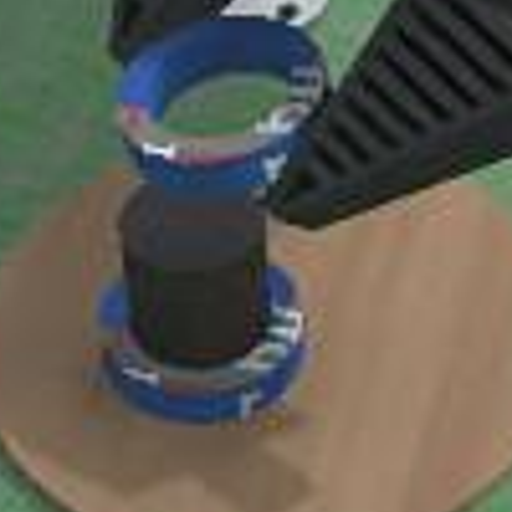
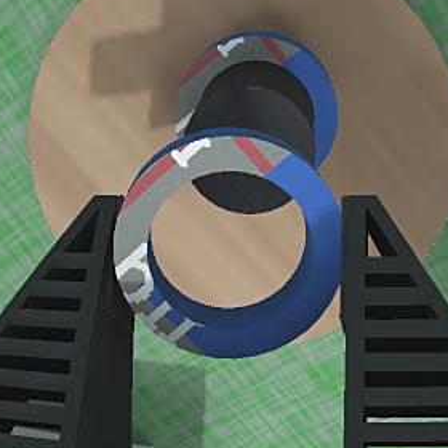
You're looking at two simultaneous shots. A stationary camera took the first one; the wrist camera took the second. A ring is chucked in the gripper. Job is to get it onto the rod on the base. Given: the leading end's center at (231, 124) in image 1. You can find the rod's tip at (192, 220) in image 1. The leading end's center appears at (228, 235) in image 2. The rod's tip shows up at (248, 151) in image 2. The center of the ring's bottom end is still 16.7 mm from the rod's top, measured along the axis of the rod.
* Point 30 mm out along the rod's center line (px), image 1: (178, 68)
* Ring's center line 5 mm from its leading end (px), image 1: (223, 98)
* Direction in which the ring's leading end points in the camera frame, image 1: [0.11, 0.67, 0.73]
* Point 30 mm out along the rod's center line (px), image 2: (232, 230)
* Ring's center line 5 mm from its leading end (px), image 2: (229, 247)
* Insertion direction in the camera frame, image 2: [-0.12, -0.36, 0.93]
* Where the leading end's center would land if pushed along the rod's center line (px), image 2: (237, 192)
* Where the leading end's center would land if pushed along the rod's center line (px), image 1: (238, 207)
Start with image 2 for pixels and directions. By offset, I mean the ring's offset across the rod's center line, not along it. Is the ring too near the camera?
No
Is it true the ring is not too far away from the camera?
No
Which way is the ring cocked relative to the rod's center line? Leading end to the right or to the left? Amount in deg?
Left, 5°
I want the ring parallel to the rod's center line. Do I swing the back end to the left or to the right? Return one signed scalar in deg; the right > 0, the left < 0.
-5
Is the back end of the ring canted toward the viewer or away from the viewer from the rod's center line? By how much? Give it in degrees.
Toward, 8°
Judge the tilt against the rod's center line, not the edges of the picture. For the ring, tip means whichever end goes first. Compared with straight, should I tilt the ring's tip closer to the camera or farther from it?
Closer to the camera.
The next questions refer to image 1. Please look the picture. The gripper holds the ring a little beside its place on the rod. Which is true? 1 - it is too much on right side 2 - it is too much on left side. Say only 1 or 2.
1
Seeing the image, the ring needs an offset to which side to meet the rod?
The left
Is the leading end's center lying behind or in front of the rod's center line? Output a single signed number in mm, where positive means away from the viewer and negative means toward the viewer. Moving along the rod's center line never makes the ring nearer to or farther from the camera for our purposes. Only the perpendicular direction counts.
1.9
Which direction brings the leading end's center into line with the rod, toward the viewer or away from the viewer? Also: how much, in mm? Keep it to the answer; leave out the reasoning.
Toward, 1.9 mm
